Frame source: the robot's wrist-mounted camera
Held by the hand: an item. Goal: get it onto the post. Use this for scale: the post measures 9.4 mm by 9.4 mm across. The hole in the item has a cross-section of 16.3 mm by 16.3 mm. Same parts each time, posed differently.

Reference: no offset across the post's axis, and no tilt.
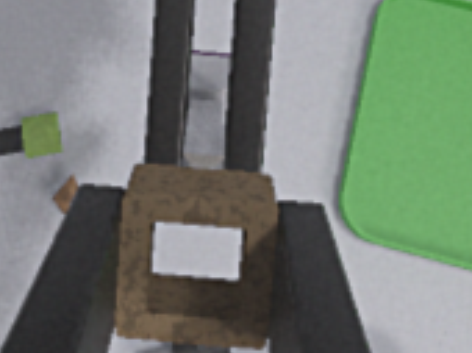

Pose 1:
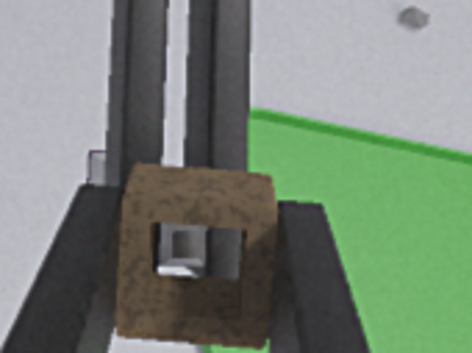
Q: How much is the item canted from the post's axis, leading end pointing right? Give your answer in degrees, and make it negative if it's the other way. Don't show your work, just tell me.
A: 16.0
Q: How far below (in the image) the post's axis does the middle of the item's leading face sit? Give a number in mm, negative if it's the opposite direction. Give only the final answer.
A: -4.0
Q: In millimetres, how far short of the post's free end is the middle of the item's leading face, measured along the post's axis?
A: 10.7 mm

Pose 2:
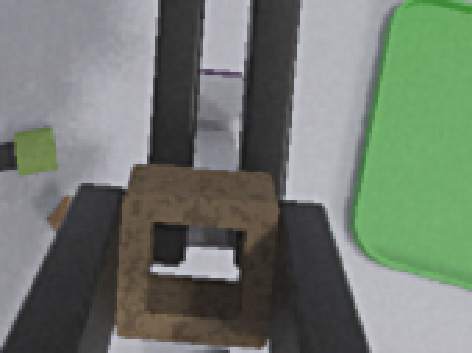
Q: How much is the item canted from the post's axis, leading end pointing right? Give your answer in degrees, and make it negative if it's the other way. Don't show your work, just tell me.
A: -0.4
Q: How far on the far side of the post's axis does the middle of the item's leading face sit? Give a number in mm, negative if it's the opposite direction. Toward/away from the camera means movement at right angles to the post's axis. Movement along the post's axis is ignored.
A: -0.6
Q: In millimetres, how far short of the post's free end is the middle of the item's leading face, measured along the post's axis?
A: 3.7 mm
